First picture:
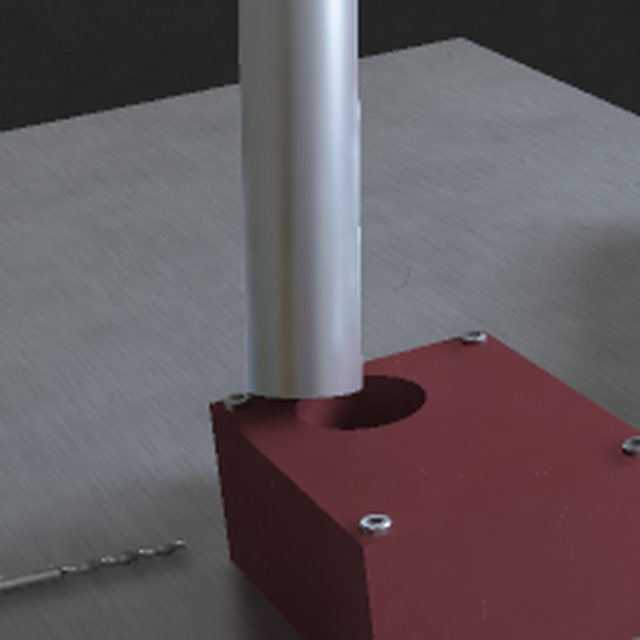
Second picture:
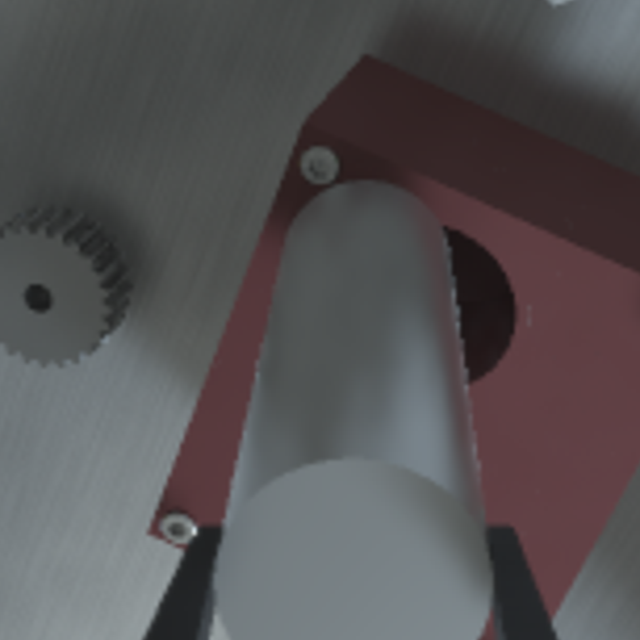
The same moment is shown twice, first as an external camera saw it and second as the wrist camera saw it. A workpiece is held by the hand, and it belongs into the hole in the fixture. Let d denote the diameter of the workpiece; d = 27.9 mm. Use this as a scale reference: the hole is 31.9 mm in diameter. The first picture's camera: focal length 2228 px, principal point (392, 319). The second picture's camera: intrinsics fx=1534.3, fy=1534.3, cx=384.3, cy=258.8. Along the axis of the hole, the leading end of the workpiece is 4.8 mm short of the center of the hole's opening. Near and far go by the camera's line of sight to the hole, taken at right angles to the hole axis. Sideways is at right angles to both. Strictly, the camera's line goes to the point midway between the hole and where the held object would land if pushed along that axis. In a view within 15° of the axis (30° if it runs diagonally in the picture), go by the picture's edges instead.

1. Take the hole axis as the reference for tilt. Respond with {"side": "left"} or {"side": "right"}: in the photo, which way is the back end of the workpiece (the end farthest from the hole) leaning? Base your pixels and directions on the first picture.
{"side": "right"}

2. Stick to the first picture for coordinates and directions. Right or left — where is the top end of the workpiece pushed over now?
It is pushed over to the right.

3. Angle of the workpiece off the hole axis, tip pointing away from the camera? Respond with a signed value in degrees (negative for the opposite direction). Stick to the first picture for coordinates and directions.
-13

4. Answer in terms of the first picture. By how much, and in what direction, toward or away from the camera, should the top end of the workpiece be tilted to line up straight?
13° toward the camera

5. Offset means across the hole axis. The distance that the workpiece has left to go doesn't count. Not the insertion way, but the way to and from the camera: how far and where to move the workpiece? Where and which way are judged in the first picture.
1.3 mm closer to the camera

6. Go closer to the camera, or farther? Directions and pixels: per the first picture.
Closer.
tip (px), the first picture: (303, 387)
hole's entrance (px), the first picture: (360, 402)
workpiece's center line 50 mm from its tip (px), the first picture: (300, 179)
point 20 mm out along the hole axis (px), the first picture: (352, 325)
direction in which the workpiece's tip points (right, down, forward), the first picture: [0.01, 0.99, 0.14]
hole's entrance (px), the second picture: (423, 308)
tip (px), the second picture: (366, 261)
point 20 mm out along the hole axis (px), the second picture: (398, 360)
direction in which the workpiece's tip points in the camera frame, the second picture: [0.00, -0.30, 0.95]
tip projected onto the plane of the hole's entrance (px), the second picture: (372, 250)
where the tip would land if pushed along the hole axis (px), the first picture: (305, 406)
